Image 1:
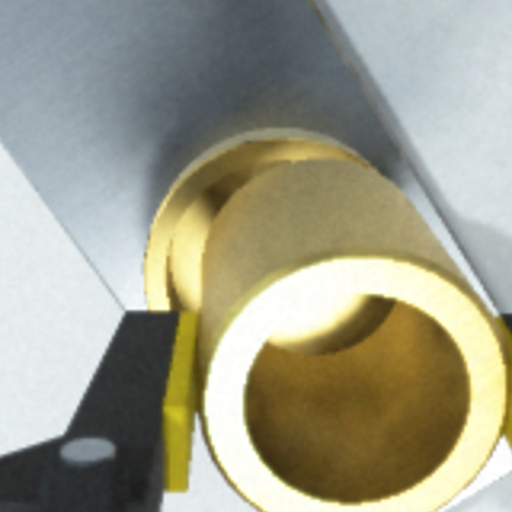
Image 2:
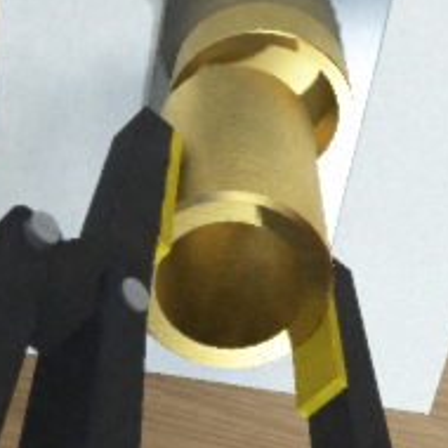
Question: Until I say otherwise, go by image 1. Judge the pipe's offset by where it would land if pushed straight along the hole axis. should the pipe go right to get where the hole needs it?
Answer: no
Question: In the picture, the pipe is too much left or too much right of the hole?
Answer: Too much right
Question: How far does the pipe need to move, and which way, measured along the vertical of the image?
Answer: 3 mm toward the bottom
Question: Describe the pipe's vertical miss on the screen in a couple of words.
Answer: Too far up
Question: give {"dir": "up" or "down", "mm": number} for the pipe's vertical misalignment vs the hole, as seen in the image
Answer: {"dir": "up", "mm": 3}
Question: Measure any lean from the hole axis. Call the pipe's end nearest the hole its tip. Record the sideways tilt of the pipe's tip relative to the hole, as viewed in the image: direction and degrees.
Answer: Left, 2.0°
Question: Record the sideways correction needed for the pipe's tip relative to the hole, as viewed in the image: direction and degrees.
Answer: Right, 2.0°
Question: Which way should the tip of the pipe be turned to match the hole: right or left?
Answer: Right
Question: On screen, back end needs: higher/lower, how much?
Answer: Higher, 4.2°
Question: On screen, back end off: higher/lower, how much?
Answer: Lower, 4.2°
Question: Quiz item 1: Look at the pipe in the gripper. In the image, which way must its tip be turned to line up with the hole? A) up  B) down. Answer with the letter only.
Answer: B
